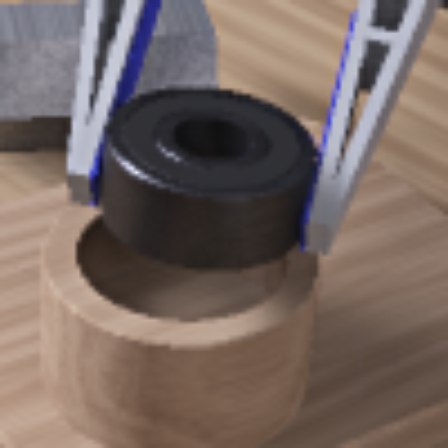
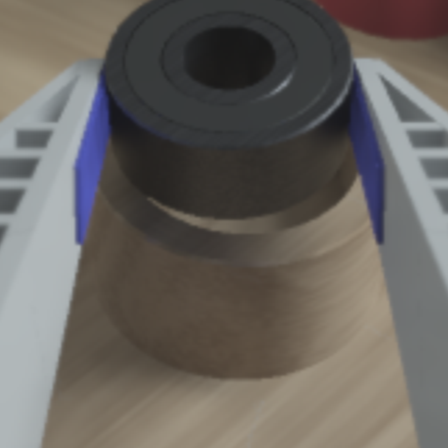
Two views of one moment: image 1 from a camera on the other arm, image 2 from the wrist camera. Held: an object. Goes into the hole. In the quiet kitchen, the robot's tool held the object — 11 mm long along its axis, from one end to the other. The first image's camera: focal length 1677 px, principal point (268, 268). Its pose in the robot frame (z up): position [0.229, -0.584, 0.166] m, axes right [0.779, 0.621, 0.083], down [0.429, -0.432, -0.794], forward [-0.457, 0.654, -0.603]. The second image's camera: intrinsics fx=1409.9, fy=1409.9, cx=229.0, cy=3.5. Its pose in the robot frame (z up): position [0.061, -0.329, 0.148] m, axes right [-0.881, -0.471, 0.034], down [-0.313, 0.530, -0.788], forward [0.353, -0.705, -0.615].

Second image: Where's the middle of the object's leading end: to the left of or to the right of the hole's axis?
Left
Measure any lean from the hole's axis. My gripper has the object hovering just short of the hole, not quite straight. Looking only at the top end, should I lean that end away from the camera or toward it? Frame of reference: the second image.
Away from the camera.
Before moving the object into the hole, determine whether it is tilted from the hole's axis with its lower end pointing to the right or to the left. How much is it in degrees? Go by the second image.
Right, 2°
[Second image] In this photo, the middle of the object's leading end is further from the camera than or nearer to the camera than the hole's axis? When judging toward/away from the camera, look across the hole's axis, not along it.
Nearer
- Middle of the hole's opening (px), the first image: (182, 254)
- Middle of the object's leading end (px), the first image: (202, 210)
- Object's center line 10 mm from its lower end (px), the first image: (211, 147)
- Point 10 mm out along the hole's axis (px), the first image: (186, 194)
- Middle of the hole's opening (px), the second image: (243, 145)
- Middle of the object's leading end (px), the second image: (229, 128)
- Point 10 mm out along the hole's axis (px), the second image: (246, 83)
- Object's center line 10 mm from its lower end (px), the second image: (228, 66)
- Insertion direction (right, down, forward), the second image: [-0.03, 0.79, 0.61]
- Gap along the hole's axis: 5.6 mm
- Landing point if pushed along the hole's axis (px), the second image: (228, 163)
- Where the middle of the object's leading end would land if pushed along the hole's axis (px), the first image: (200, 244)
